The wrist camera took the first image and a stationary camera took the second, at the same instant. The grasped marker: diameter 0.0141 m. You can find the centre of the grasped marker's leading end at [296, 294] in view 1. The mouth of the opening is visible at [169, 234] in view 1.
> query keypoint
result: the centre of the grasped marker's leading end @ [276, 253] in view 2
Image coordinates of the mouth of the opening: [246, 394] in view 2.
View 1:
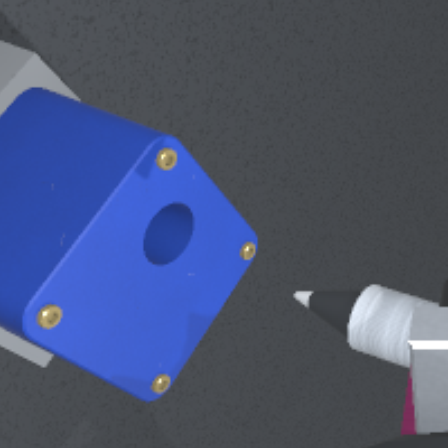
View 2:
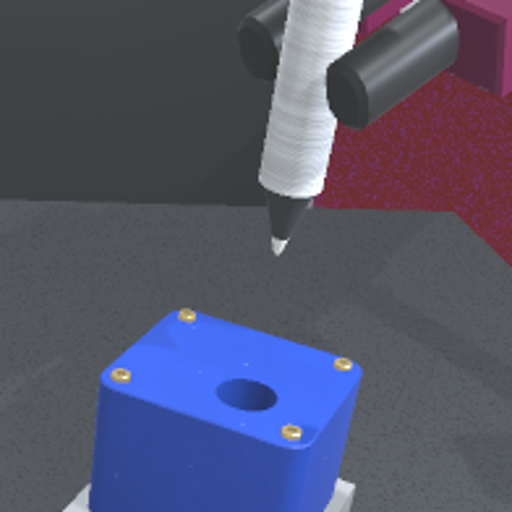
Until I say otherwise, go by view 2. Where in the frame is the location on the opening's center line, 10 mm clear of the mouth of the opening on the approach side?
[252, 359]

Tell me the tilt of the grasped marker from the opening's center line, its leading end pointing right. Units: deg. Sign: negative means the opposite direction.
-1

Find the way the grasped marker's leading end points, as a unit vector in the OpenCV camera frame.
[-0.13, 0.75, 0.64]

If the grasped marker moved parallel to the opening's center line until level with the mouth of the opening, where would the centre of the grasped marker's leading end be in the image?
[252, 393]

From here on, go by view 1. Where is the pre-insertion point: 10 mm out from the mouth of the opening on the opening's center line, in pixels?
[203, 248]

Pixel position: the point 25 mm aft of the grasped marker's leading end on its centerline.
[398, 327]

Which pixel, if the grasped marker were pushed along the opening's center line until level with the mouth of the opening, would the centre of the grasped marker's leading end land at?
[163, 238]

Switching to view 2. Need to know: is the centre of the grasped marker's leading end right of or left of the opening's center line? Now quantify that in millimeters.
Right, 1 mm

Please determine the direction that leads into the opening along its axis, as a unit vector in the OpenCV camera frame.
[-0.12, 0.81, 0.58]

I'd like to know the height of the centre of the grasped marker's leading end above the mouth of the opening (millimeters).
37 mm

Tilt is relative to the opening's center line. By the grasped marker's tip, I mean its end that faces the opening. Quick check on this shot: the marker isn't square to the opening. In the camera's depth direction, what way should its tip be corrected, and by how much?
Toward the camera, 5°

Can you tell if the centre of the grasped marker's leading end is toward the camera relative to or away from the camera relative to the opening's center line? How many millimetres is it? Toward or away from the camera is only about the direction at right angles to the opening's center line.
Away, 1 mm

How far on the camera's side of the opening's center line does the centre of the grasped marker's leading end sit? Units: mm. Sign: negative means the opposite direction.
-1

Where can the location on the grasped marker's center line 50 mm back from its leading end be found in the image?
[320, 31]
